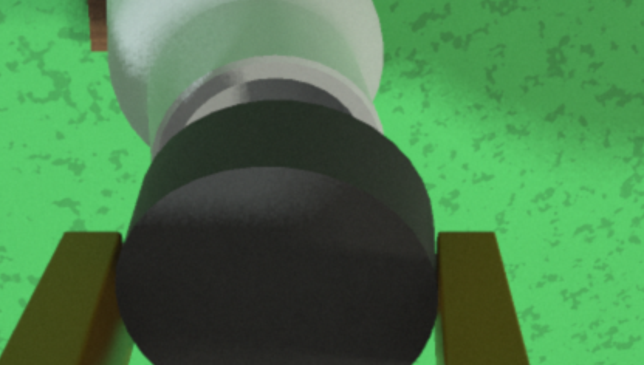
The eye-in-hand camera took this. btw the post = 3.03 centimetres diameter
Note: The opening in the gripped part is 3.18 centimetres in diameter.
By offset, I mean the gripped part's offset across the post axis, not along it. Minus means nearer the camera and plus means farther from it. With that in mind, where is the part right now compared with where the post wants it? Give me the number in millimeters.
-1.4 mm
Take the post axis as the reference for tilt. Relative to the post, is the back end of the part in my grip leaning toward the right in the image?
No
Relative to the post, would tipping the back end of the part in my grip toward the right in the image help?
Yes
